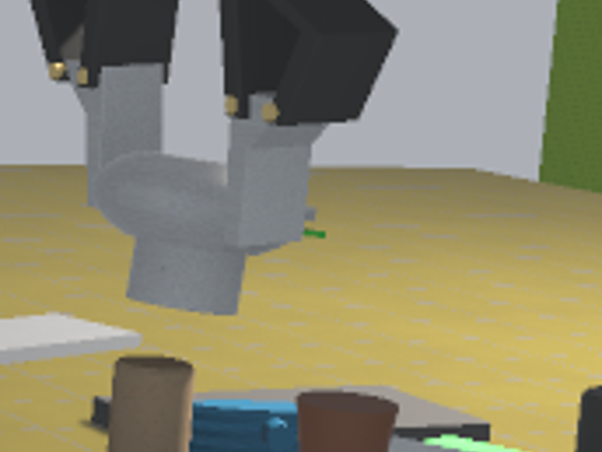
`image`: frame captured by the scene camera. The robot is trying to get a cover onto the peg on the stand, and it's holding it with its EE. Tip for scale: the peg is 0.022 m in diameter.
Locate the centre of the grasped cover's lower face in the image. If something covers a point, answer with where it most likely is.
(181, 305)
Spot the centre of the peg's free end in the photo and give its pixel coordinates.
(155, 361)
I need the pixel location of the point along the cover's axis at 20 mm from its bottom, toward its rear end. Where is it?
(193, 232)
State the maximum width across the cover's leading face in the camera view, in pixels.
112
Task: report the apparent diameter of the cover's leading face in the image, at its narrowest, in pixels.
8
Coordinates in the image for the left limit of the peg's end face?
(119, 359)
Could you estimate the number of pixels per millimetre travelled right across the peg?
3.7
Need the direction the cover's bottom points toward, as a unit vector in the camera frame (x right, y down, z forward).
[-0.15, 0.98, 0.10]
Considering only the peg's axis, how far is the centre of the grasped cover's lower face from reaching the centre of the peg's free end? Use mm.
15.2 mm
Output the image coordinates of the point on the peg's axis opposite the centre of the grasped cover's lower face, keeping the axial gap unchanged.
(159, 306)
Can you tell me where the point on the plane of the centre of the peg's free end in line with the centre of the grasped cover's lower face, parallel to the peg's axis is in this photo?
(176, 361)
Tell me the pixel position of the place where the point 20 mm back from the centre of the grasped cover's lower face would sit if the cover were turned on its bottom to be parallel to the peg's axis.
(187, 232)
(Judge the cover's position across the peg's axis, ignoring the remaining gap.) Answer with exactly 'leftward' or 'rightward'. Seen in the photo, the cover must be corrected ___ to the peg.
leftward
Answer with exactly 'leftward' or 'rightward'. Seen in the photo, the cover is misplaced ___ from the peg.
rightward
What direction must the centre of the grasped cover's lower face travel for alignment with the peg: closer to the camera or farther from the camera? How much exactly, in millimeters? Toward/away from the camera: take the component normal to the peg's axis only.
Unclear from this view: probably between 21.0 mm closer and 0.0 mm. I'd look again from closer, or from another side.
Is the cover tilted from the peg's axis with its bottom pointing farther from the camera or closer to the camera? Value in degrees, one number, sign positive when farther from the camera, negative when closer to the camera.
-5
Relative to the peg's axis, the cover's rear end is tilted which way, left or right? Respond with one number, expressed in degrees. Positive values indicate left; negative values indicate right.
-5
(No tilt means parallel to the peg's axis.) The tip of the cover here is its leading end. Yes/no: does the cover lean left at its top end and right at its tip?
no
